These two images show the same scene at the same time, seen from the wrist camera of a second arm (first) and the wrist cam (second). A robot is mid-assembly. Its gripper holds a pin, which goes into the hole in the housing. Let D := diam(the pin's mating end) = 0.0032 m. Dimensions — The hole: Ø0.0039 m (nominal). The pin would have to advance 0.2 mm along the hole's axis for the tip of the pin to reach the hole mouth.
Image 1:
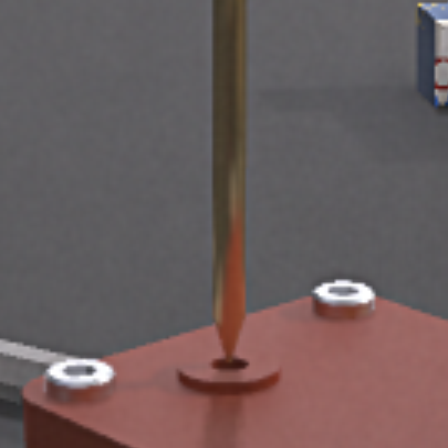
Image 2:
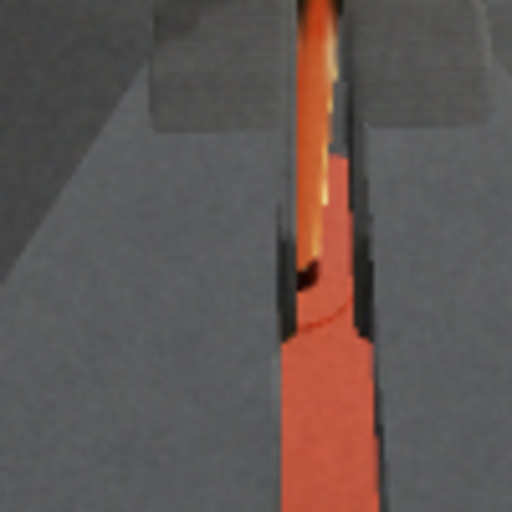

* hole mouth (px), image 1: (229, 364)
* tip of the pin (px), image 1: (229, 362)
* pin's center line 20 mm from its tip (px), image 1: (229, 166)
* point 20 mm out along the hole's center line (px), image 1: (227, 171)
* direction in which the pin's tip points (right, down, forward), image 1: [-0.02, 0.95, 0.32]
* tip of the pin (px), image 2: (300, 269)
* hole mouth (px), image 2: (299, 271)
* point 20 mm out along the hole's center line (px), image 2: (294, 170)
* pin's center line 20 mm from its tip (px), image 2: (307, 164)
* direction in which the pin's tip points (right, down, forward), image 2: [-0.03, 0.61, 0.79]
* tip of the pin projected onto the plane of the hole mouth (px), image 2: (300, 270)
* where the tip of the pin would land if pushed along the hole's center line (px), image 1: (229, 363)

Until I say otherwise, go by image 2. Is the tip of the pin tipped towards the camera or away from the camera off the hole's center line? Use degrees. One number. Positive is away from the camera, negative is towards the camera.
-1

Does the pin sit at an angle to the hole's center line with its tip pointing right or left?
left

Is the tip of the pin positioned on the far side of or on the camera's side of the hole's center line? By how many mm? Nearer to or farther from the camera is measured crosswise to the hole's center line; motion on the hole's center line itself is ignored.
0 mm

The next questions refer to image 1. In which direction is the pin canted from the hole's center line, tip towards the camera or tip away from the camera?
towards
